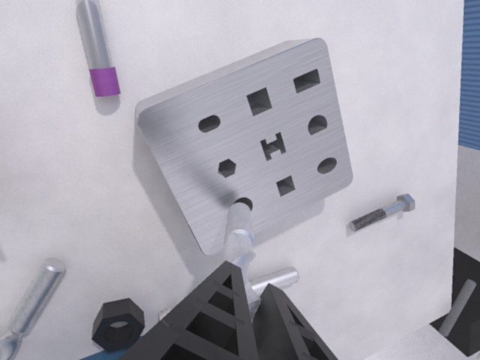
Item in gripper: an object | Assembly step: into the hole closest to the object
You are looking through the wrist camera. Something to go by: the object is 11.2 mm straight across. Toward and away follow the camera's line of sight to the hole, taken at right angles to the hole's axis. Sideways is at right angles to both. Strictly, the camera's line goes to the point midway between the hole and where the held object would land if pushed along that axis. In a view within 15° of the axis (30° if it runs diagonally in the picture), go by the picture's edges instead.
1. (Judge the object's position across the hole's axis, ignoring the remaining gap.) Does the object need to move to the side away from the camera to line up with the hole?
Yes
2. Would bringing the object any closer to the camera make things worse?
Yes
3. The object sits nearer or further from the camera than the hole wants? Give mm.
Nearer, 3.3 mm.
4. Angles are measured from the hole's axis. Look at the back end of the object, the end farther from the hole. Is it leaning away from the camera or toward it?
Toward it
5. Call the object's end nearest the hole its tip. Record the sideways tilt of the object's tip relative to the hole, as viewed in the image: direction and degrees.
Right, 8.9°
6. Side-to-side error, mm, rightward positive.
-3.0 mm
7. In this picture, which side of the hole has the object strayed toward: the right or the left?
It has strayed toward the left.
